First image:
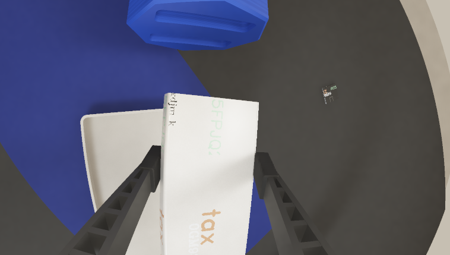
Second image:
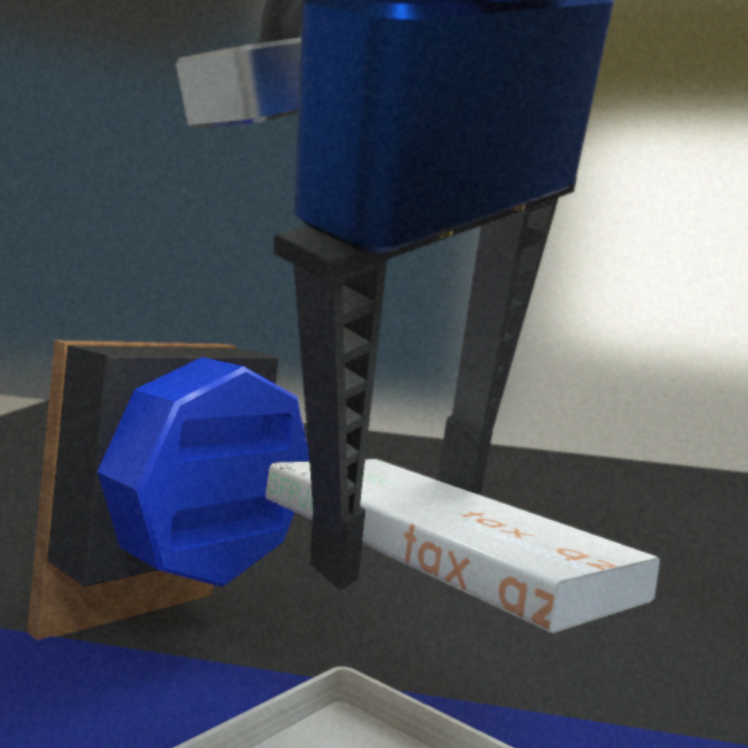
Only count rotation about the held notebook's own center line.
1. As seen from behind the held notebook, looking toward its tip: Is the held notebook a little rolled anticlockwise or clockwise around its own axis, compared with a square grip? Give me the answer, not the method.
Clockwise
